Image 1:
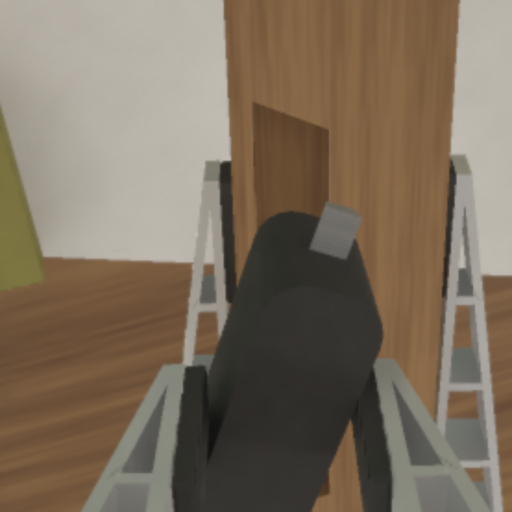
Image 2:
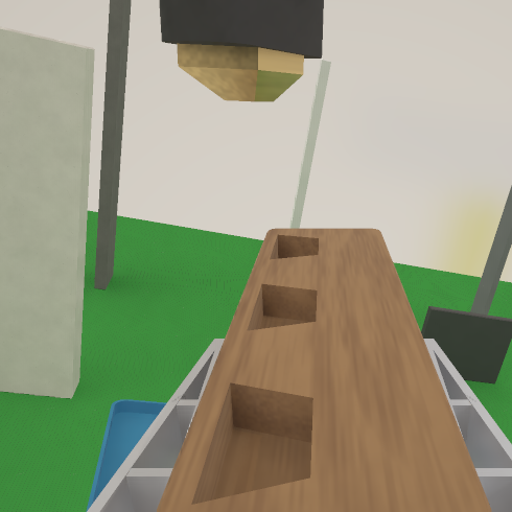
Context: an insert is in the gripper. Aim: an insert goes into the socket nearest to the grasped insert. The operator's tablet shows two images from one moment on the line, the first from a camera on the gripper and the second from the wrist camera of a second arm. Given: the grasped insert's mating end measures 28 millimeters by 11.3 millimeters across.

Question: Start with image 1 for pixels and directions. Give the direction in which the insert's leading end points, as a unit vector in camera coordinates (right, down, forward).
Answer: [-0.05, -0.52, 0.85]

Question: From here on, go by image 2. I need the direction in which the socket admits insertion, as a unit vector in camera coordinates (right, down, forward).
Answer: [0.00, 0.91, 0.42]

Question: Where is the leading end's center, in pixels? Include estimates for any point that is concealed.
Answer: (252, 101)

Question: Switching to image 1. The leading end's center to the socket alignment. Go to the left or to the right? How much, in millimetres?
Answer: right, 4.6 mm

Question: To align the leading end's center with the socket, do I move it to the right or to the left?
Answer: right

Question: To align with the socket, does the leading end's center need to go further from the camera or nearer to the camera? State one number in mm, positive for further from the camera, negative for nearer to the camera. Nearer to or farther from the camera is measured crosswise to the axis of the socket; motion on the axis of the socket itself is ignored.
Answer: -5.3

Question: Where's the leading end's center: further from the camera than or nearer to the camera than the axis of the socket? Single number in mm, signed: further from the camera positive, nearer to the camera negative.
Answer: +5.3

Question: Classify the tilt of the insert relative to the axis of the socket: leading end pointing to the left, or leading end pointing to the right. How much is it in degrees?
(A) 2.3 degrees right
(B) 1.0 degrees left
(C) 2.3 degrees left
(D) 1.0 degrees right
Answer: C

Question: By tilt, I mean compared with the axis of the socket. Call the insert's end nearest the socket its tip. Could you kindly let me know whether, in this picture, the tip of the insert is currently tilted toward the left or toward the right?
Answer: The tip is tilted toward the left.

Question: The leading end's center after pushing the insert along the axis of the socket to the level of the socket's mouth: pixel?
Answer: (266, 222)

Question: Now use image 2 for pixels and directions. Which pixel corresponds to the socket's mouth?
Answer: (285, 304)

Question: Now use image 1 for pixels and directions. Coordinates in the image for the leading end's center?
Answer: (267, 324)

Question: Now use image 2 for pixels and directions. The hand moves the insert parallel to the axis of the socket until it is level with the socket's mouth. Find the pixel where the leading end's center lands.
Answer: (261, 313)

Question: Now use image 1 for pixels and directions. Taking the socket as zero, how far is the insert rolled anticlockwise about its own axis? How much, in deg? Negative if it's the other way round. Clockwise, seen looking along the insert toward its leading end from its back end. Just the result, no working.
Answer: -19.8

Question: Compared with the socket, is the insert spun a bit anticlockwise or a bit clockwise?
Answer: clockwise

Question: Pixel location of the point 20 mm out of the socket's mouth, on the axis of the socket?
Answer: (296, 236)

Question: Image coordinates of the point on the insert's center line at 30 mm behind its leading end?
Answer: (279, 440)

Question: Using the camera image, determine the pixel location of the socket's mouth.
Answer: (292, 191)

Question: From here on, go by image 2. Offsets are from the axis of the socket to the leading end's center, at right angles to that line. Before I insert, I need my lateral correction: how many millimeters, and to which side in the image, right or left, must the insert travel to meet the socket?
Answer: 4.9 mm, right

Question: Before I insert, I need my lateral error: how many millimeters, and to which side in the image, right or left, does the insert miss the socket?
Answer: 4.9 mm, left
